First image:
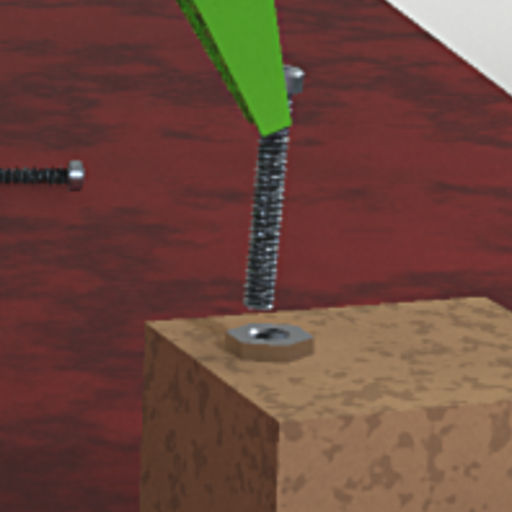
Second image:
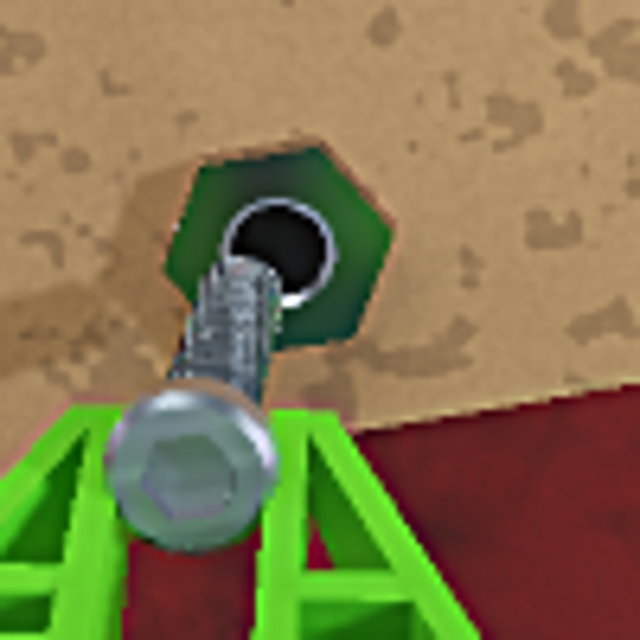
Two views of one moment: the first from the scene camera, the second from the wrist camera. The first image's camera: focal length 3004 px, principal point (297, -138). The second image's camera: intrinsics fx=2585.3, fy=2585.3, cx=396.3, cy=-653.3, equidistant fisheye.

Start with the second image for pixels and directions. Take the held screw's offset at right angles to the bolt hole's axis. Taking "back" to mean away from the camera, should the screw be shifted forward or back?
forward
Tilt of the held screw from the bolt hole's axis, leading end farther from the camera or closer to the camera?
farther
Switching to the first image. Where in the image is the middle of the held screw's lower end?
(258, 306)
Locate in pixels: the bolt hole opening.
(269, 334)
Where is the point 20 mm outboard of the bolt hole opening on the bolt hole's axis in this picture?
(274, 209)
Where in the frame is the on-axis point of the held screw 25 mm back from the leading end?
(272, 151)
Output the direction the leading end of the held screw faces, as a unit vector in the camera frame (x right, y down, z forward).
[-0.09, 0.99, 0.10]
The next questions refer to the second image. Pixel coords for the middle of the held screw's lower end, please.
(241, 296)
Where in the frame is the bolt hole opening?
(278, 253)
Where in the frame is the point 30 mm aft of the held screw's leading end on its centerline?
(202, 429)
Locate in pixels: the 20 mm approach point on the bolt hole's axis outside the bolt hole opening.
(261, 348)
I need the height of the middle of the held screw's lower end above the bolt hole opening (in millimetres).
4.0 mm
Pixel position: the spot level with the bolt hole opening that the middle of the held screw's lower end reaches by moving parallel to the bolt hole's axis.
(245, 278)
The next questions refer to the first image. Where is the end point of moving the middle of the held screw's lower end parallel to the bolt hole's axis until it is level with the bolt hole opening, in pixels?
(257, 330)
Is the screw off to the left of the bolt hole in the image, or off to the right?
It's off to the left.
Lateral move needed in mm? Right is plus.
2.0 mm
